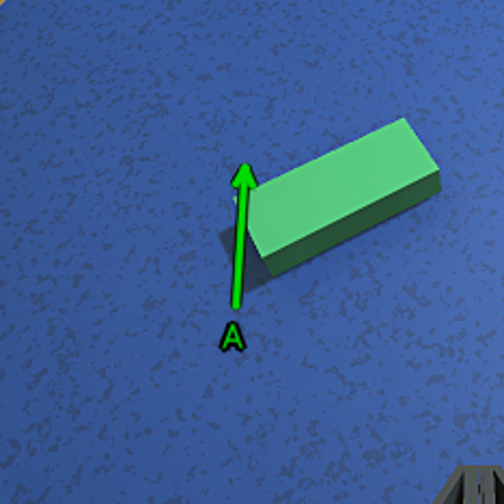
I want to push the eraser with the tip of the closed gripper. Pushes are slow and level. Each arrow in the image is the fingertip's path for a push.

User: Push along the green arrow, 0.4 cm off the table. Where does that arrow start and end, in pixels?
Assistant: From (235, 306) to (245, 167)

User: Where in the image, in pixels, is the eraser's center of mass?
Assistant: (340, 194)

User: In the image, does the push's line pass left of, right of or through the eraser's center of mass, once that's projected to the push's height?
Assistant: Left of it

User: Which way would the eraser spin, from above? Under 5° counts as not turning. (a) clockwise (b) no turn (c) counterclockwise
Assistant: a
